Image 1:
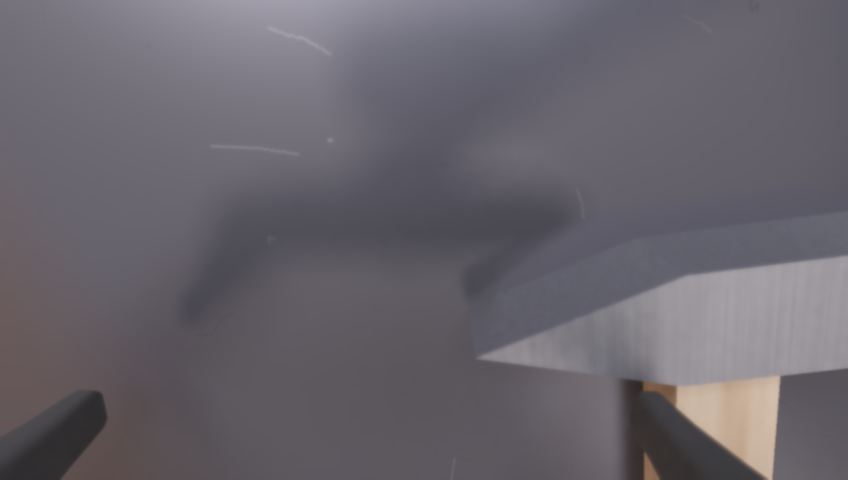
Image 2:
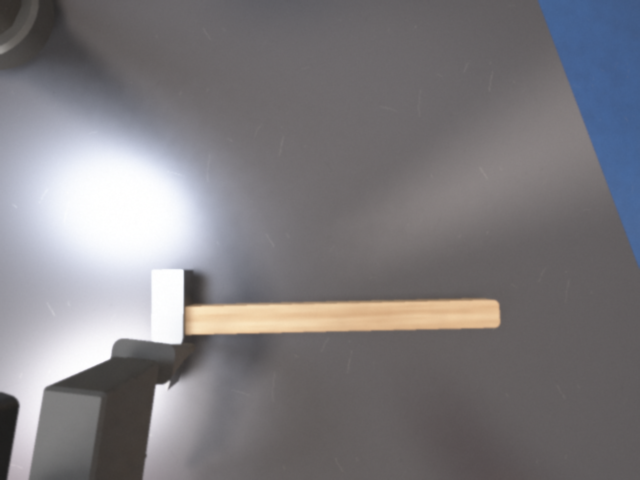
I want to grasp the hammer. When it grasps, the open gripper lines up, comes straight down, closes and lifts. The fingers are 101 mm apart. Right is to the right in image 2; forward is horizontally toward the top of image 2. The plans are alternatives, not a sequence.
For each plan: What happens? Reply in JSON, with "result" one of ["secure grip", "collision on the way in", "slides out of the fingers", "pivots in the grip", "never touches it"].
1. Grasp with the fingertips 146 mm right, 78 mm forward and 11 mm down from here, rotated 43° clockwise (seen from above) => {"result": "pivots in the grip"}
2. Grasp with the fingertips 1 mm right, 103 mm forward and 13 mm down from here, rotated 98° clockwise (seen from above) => {"result": "secure grip"}
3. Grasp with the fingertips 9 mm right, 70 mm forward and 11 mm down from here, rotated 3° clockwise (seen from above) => {"result": "secure grip"}
